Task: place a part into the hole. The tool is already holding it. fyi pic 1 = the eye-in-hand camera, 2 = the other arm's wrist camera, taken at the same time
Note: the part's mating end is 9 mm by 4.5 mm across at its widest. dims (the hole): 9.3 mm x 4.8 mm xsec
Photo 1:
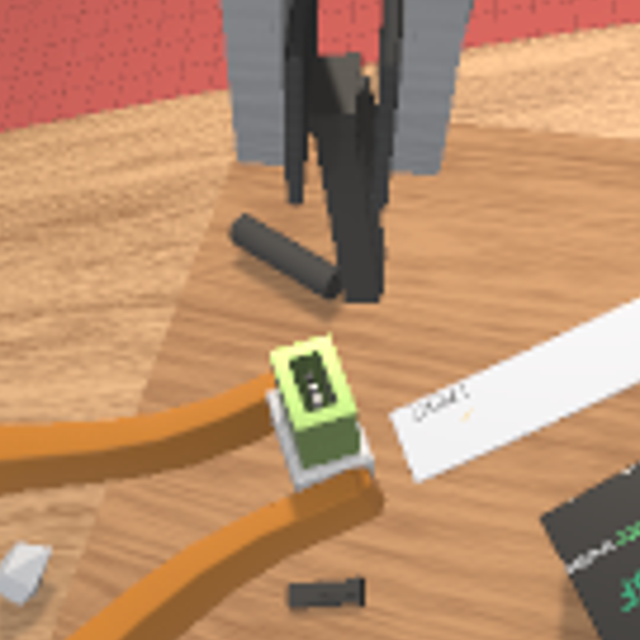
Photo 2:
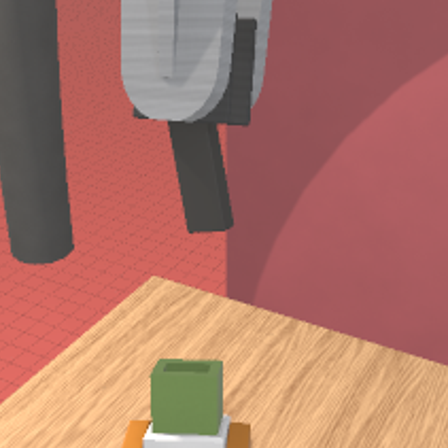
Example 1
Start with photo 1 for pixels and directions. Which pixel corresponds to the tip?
(365, 276)
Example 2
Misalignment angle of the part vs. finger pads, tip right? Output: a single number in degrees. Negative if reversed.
+9.5
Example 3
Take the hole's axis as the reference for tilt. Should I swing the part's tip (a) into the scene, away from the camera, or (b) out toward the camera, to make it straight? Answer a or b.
a
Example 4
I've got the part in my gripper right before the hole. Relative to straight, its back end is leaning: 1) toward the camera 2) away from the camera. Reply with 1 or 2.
2
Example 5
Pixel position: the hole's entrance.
(312, 381)
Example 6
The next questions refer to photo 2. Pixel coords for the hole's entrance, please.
(187, 367)
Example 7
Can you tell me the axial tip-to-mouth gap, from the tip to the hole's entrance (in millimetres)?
27.2 mm
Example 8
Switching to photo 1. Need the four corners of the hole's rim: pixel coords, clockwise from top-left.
(286, 359), (319, 350), (339, 403), (305, 414)
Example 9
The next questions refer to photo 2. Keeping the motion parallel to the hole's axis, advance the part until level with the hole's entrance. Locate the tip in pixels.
(212, 355)
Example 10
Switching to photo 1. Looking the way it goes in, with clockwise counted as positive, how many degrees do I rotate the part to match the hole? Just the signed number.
-21.5
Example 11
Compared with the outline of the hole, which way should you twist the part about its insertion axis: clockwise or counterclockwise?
Twist it counterclockwise.
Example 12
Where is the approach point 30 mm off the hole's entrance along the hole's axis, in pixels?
(294, 253)
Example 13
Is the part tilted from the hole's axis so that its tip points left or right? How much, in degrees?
right, 3.6°
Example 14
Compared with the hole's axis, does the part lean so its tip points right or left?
right
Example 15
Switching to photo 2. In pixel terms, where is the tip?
(211, 229)
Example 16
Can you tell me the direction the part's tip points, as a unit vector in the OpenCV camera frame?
[0.16, 0.97, 0.20]
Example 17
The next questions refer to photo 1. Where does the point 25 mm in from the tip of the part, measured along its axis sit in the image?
(338, 111)
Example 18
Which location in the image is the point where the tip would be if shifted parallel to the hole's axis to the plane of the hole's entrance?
(372, 390)
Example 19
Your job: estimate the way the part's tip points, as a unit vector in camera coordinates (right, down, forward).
[0.15, 0.71, 0.69]
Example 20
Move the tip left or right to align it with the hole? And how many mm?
left, 8.1 mm
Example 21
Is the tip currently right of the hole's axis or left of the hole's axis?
right
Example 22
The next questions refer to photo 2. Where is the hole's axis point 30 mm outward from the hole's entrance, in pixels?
(184, 222)
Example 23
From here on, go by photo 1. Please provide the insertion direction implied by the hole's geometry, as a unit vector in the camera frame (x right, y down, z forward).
[0.08, 0.61, 0.79]
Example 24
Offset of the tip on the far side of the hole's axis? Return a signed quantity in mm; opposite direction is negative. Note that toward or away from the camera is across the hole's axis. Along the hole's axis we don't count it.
-2.5
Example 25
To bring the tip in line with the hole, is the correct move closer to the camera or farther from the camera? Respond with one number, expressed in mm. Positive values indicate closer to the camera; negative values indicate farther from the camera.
-2.5
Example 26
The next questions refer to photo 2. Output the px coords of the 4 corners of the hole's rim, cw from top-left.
(166, 362), (211, 363), (208, 372), (162, 371)
